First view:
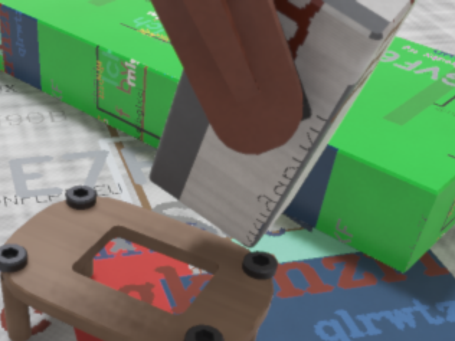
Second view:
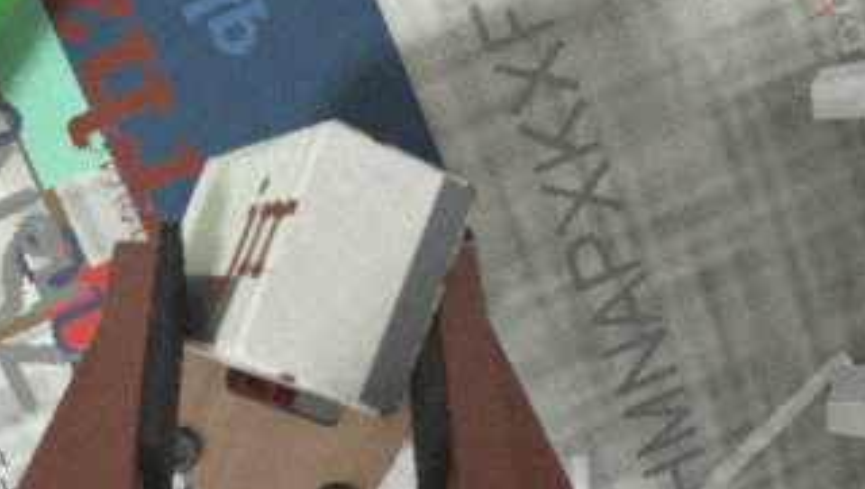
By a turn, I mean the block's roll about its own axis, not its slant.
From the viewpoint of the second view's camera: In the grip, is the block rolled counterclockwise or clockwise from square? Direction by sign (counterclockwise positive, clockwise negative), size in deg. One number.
-22
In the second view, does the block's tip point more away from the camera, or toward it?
Away
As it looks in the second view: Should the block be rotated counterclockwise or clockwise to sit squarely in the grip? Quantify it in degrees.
Counterclockwise, 22°
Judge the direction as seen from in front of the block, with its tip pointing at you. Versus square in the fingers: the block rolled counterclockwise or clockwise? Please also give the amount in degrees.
Counterclockwise, 22°
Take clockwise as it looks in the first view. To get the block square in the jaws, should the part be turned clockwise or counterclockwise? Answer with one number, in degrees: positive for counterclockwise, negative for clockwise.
22
